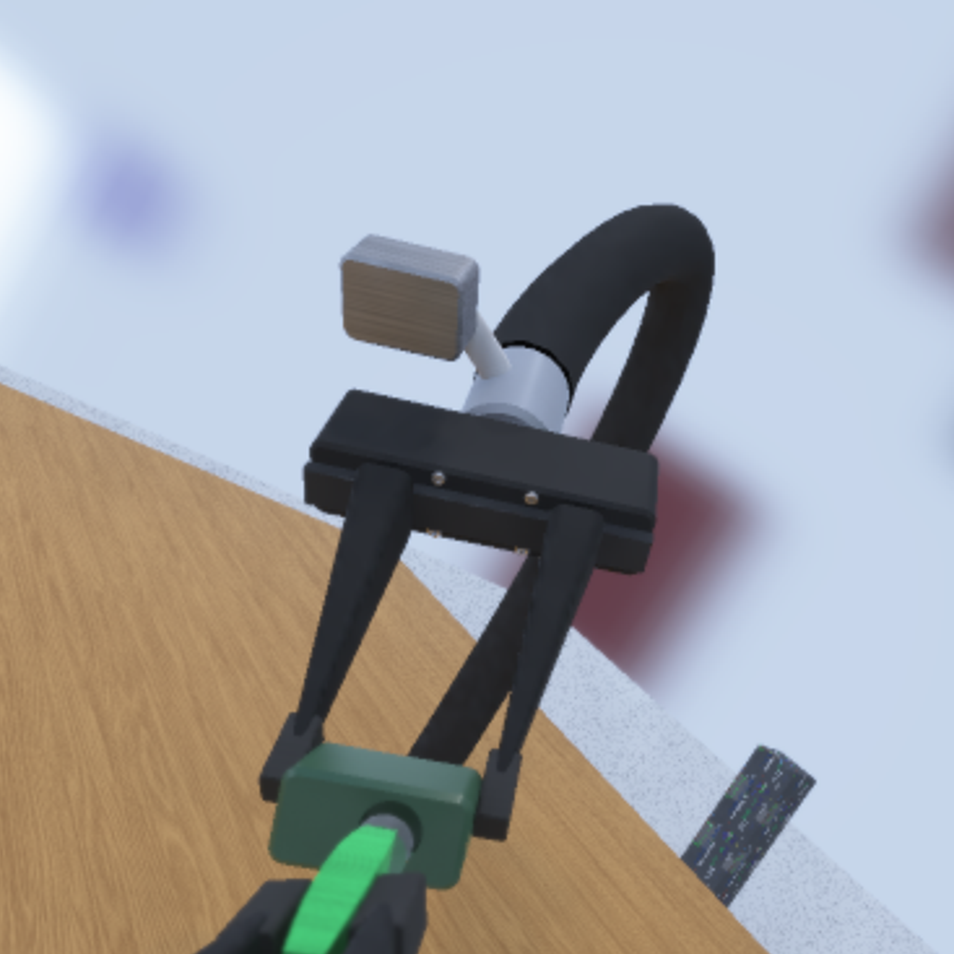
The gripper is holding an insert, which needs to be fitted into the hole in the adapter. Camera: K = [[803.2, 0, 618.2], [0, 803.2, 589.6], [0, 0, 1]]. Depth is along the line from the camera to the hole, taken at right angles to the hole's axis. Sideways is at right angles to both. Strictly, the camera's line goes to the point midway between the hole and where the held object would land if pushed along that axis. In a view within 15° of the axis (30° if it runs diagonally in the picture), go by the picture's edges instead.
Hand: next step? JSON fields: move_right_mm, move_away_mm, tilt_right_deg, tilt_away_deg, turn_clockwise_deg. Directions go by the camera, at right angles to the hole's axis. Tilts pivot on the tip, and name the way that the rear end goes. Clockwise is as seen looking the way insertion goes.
{"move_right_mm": 0.0, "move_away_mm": 0.0, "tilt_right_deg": 0, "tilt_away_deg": 0, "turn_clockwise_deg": 0}
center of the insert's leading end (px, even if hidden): (383,842)
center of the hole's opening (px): (389,832)
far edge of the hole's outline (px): (373,859)
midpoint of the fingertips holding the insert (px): (346,905)
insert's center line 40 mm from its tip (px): (336,922)
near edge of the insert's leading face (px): (398,818)
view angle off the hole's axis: 21 deg
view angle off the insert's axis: 22 deg
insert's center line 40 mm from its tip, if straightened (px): (336,922)
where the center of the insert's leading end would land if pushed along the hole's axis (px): (389,832)
